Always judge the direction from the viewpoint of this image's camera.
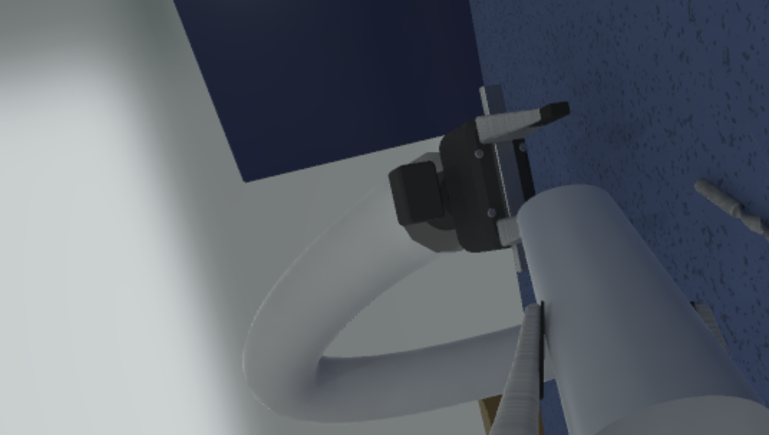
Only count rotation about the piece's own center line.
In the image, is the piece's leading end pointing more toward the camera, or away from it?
Away
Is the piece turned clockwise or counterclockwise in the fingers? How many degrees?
10° counterclockwise
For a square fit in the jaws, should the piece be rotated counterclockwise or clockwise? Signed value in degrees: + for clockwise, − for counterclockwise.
10
